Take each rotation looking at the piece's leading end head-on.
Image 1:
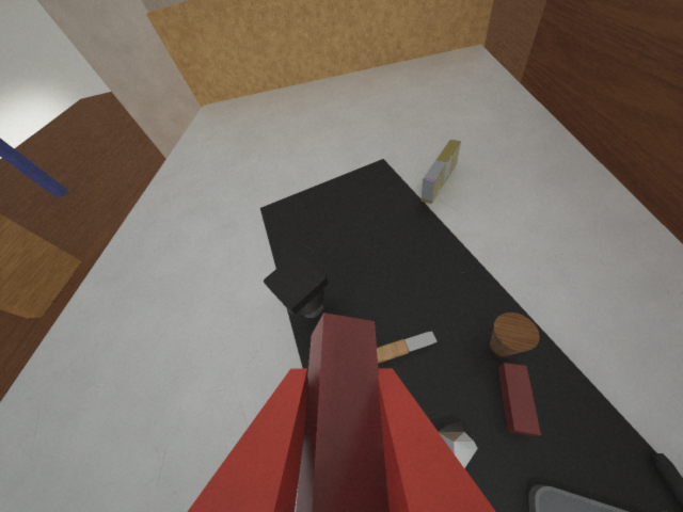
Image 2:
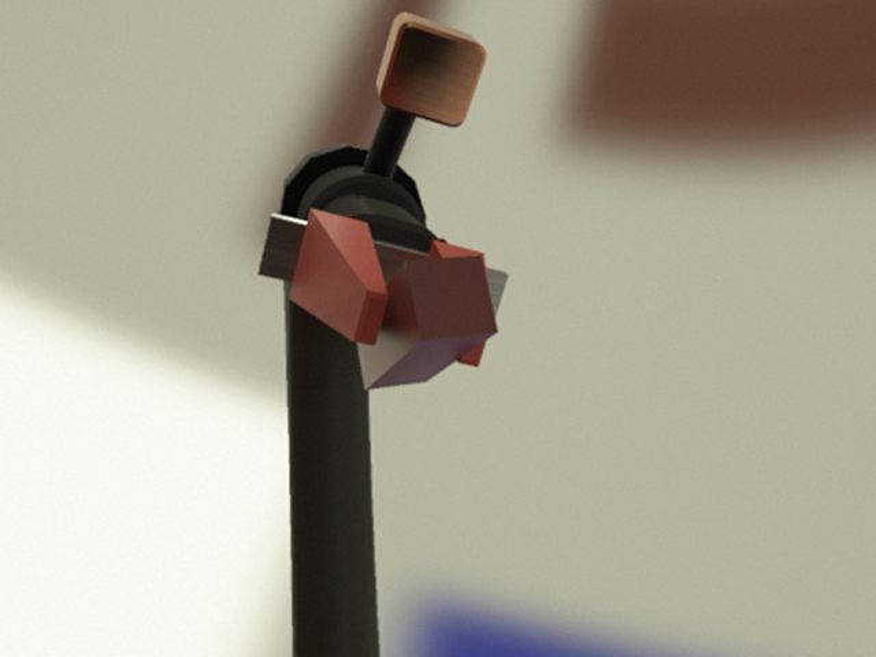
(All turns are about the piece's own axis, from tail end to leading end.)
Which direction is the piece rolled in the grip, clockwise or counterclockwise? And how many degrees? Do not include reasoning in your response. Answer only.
counterclockwise, 18°
